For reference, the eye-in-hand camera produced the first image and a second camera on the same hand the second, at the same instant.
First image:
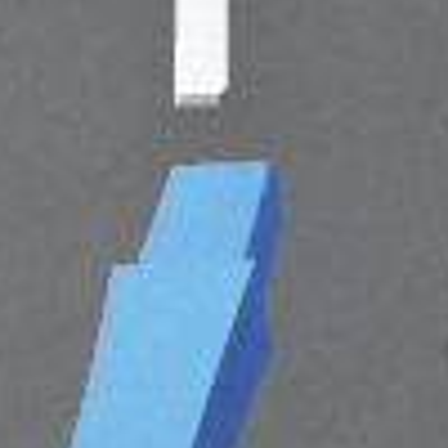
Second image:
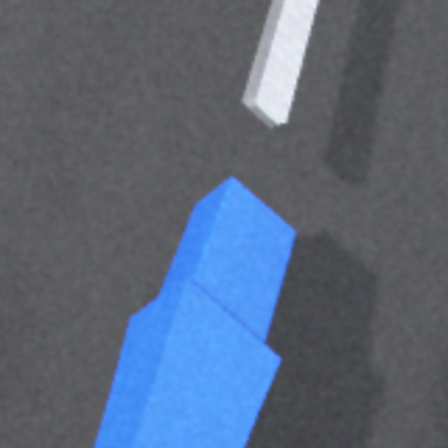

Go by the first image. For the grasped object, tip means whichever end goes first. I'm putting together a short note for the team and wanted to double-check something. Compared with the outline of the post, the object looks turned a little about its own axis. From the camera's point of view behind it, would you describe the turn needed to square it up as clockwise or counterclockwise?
Clockwise
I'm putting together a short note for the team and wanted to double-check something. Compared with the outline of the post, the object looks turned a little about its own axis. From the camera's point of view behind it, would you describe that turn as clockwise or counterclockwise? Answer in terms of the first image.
Counterclockwise
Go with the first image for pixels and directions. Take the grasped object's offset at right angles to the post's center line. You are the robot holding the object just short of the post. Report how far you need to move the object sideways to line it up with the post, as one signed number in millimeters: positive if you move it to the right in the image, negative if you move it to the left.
-3.2 mm
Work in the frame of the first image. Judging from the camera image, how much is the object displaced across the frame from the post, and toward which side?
3.2 mm toward the right
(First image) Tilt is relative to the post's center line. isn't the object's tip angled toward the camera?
no
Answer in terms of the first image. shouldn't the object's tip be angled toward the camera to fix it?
yes
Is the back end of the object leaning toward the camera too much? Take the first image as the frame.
Yes
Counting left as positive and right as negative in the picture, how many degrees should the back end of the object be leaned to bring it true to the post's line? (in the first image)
-10.1°
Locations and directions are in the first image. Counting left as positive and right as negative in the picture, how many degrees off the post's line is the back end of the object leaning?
10.1°
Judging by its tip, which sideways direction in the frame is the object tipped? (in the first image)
Right
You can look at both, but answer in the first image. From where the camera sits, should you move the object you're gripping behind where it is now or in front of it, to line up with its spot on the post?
In front
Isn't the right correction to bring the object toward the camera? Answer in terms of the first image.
Yes
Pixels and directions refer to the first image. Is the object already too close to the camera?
No
